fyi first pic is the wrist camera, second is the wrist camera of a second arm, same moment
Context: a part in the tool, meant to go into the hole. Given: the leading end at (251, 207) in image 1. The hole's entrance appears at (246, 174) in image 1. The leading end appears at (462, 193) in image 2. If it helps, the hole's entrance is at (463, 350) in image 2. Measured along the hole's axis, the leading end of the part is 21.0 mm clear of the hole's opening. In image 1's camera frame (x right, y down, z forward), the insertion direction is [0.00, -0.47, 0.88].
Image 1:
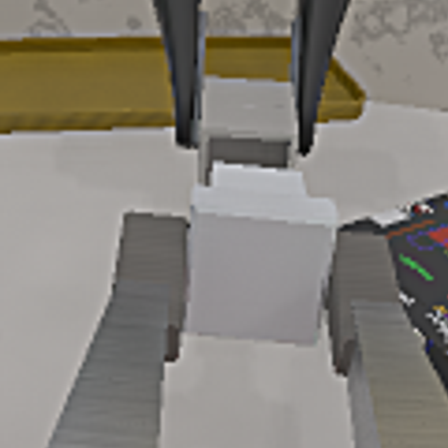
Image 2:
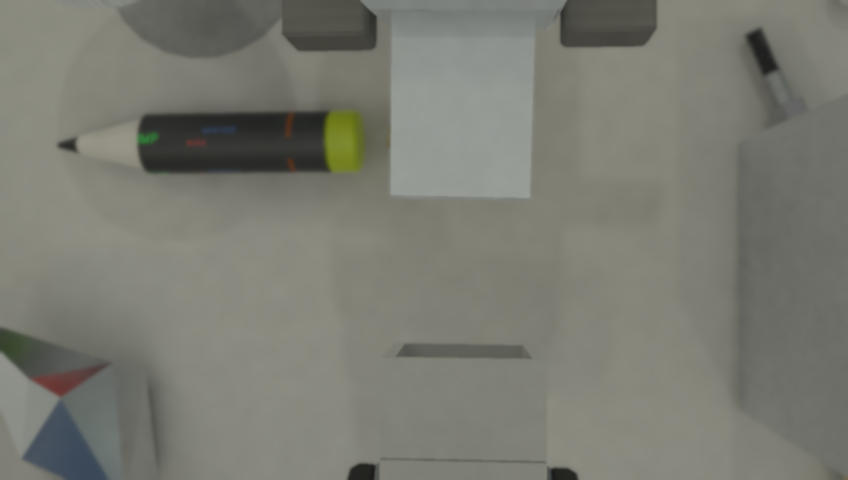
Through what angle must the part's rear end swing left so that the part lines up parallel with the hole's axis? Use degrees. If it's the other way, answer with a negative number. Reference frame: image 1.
0
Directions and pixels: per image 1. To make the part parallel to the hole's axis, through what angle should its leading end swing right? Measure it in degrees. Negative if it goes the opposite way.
0
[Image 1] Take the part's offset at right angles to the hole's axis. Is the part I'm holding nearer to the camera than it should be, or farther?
It's nearer than it should be.
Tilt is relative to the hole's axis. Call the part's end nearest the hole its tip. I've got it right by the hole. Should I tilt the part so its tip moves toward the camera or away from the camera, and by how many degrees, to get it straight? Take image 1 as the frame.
Tip toward the camera, 10°
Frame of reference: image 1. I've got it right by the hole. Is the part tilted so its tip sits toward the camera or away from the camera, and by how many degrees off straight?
Tip away from the camera, 10°
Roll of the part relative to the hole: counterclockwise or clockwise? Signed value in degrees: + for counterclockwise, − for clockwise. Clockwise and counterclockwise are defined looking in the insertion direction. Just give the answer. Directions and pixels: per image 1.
-2
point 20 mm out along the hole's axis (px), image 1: (248, 224)
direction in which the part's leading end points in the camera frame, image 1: [0.00, -0.31, 0.95]
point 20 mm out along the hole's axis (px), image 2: (464, 203)
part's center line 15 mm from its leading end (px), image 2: (464, 76)
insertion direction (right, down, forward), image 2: [-0.01, 1.00, -0.03]
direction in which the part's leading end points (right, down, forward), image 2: [-0.01, 0.99, 0.15]
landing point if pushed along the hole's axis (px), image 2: (461, 354)
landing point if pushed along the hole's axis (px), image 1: (249, 155)
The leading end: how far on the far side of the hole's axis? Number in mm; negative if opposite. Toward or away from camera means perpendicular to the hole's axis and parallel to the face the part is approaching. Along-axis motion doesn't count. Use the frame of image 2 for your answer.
-5
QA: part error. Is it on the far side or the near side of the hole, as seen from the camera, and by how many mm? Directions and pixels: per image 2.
Near side, 5 mm
